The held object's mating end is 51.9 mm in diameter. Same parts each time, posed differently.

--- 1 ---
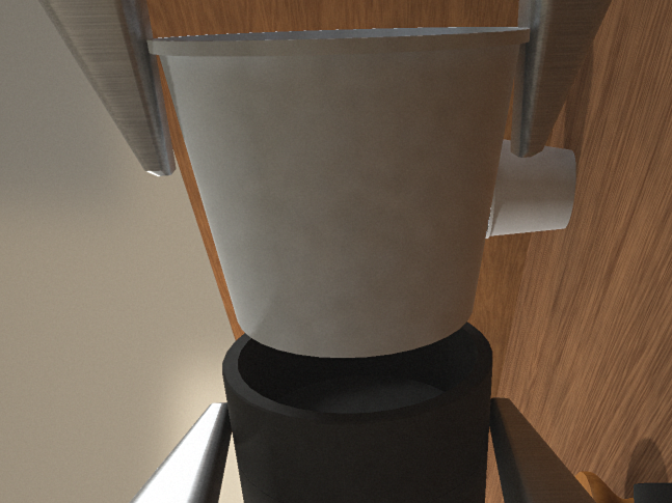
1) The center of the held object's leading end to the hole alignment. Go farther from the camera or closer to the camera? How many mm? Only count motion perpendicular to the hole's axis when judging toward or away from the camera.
0.0 mm
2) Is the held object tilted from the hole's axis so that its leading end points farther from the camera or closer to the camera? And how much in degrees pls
0°
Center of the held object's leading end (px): (355, 304)
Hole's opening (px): (358, 350)
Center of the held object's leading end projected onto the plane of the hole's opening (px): (358, 350)

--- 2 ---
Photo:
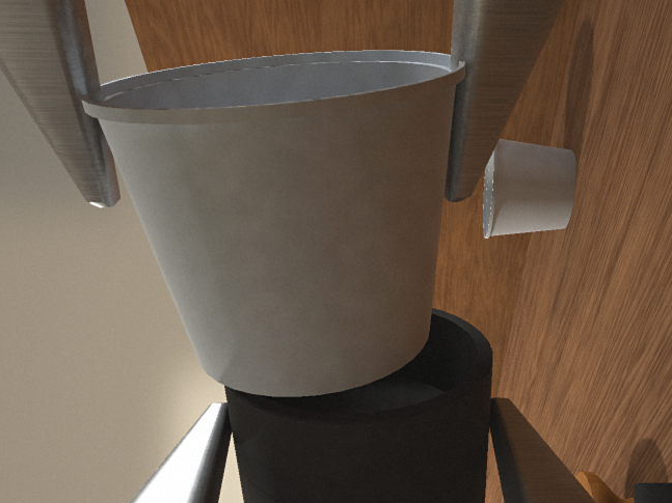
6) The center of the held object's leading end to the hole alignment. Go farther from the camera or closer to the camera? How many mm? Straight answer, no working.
Farther, 0.3 mm
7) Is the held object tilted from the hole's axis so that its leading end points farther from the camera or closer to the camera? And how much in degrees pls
Farther, 3°
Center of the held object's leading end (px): (314, 333)
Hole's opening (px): (358, 350)
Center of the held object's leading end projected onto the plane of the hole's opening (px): (316, 353)

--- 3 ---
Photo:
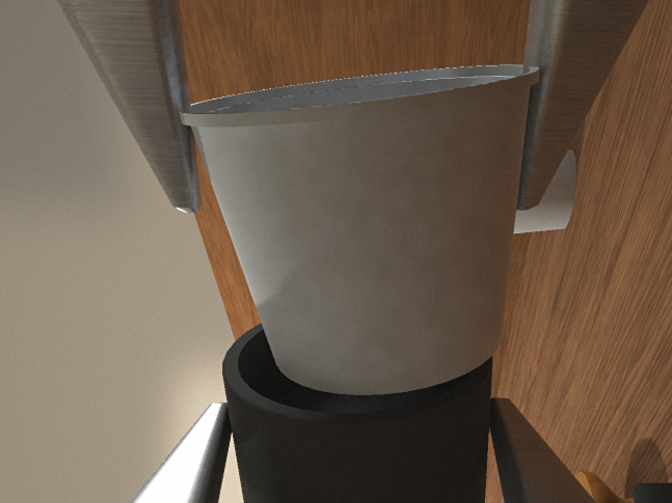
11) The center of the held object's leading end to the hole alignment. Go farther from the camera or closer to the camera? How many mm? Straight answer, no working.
Closer, 0.6 mm
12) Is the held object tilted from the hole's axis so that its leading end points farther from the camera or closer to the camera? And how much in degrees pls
Closer, 1°
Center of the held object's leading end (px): (387, 339)
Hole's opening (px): (358, 350)
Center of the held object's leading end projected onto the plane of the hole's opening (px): (387, 348)

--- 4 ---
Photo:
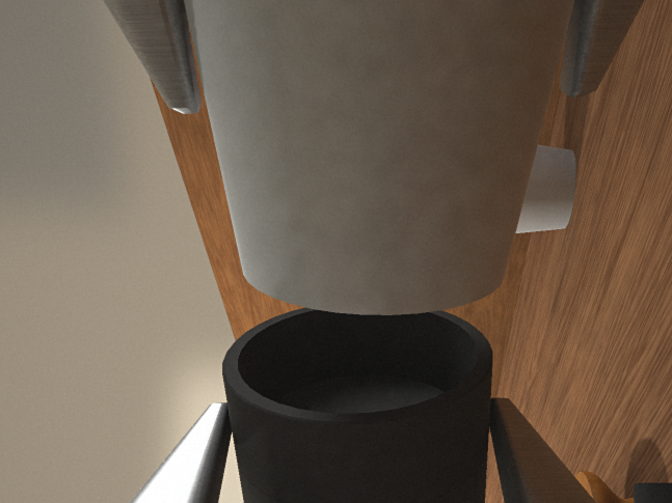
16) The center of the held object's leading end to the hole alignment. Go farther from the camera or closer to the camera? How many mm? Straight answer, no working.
Farther, 9.5 mm
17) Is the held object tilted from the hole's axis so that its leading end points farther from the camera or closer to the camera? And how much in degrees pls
Closer, 1°
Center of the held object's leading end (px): (374, 265)
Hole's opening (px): (358, 350)
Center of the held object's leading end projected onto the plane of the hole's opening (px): (378, 368)

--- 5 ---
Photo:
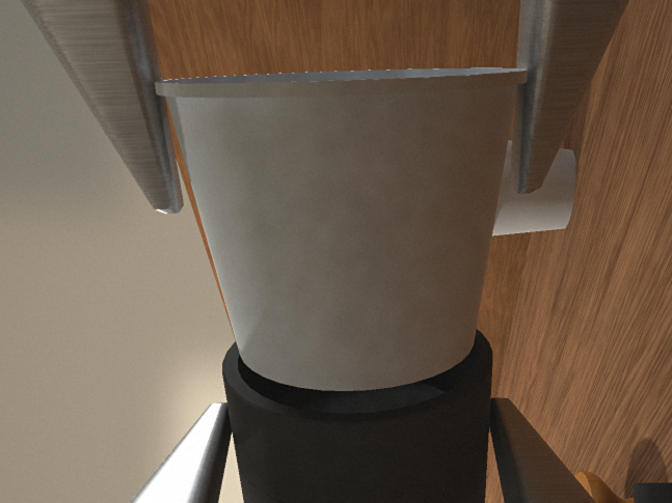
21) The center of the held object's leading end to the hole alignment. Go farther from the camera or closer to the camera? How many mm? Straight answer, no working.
Farther, 2.7 mm
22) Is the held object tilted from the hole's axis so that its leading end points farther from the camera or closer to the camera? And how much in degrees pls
Closer, 3°
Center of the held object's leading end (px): (357, 337)
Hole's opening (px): (358, 350)
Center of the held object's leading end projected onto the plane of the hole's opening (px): (358, 355)

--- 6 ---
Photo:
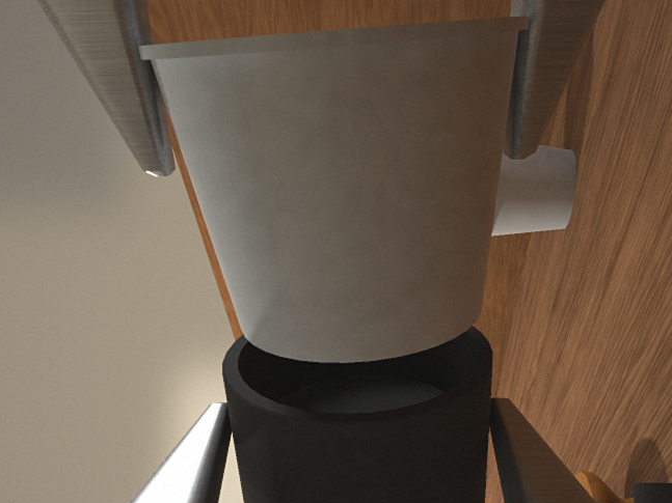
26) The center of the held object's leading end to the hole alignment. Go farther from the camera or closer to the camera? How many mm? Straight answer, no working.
Farther, 3.7 mm
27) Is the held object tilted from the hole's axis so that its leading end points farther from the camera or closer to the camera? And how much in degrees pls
Closer, 1°
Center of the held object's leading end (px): (361, 309)
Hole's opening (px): (358, 350)
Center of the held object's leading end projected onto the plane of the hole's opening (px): (364, 357)

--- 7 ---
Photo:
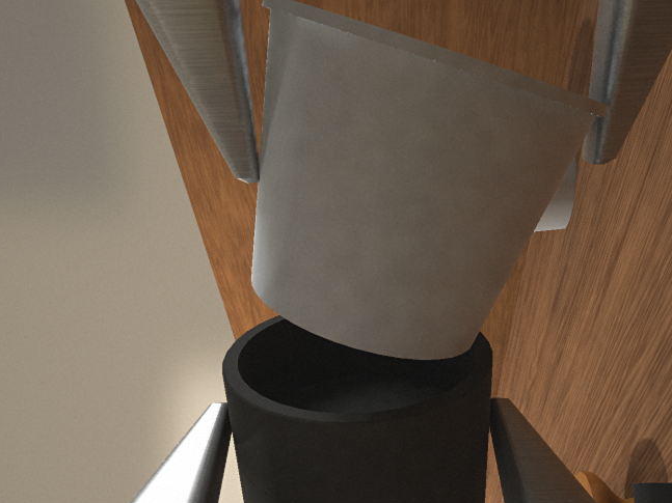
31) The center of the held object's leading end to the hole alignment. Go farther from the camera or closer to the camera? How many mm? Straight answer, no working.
Closer, 3.2 mm
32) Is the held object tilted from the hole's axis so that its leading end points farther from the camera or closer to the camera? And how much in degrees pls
Closer, 2°
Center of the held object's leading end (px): (365, 304)
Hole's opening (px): (358, 350)
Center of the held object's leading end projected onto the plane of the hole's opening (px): (367, 343)

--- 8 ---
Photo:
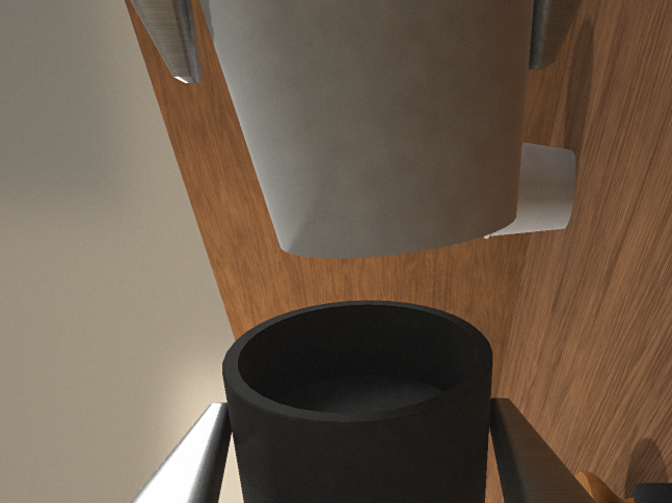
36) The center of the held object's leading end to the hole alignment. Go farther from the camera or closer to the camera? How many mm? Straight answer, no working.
Closer, 6.8 mm
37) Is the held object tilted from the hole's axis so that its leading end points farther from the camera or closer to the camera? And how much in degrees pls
Closer, 5°
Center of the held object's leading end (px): (396, 226)
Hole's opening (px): (358, 350)
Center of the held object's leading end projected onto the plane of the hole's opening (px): (399, 336)
